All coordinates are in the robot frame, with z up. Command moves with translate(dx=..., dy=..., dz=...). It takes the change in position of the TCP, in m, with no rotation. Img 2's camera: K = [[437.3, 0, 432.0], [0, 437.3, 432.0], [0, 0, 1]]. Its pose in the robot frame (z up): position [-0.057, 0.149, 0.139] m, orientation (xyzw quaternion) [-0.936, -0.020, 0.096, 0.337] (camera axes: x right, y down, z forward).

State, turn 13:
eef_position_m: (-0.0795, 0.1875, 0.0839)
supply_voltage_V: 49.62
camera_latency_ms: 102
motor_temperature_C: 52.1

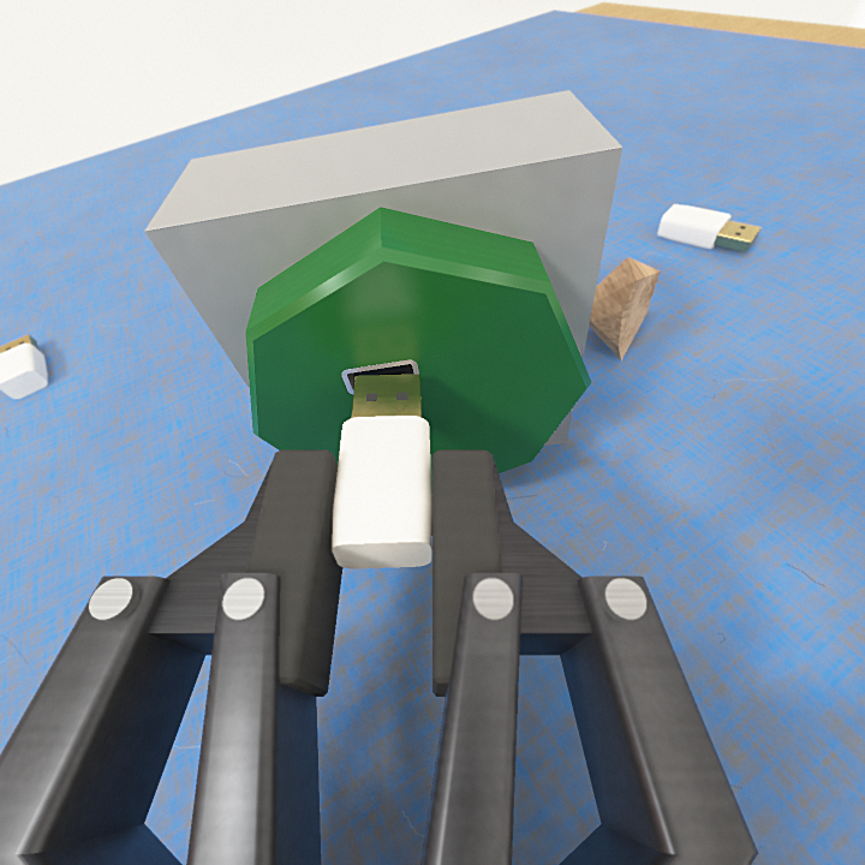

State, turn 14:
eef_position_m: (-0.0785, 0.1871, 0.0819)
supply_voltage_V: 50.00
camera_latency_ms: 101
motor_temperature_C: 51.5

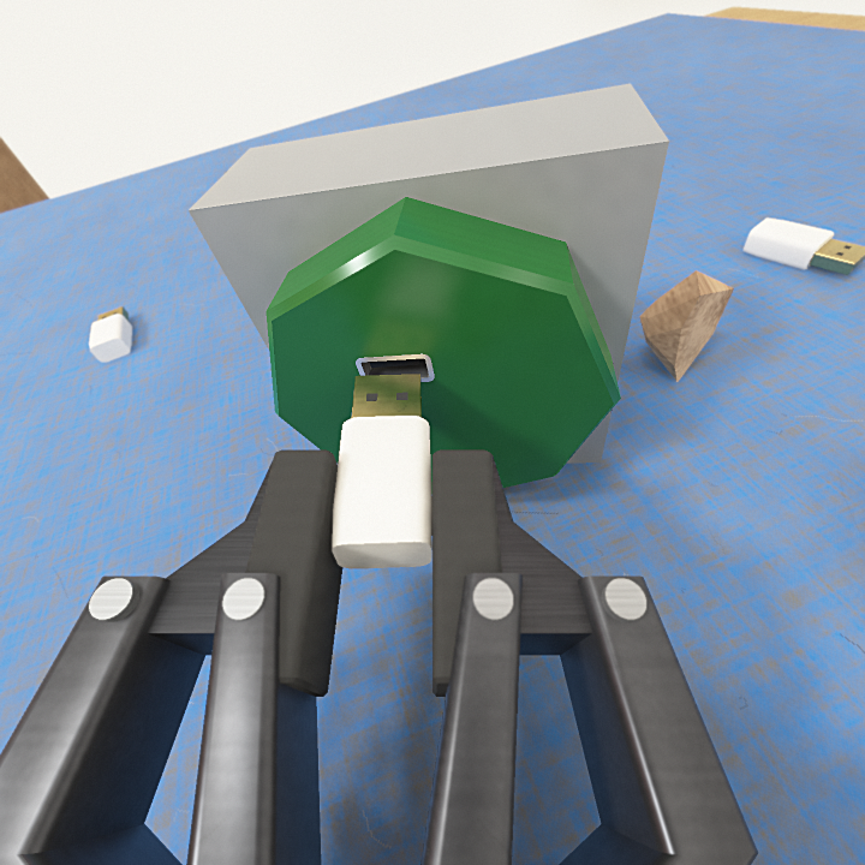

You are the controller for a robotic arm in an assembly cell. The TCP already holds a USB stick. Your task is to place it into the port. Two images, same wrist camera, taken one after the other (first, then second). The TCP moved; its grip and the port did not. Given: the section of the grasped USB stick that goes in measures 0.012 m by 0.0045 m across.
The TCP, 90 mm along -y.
translate(dx=0.0000, dy=-0.0900, dz=0.0000)
